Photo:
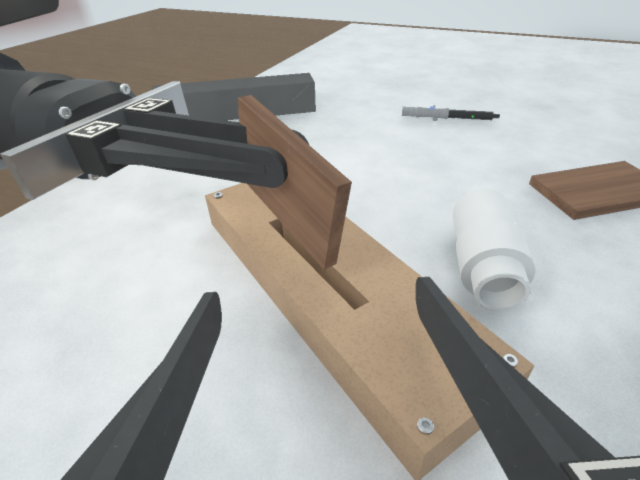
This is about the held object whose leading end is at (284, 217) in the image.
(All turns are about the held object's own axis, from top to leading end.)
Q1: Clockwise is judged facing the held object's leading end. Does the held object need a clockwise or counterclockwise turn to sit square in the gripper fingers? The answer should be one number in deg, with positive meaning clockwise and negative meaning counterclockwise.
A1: 27

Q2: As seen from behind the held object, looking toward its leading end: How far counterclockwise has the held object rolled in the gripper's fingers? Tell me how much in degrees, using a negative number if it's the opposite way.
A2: -27

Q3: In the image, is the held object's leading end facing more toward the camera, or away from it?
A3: away
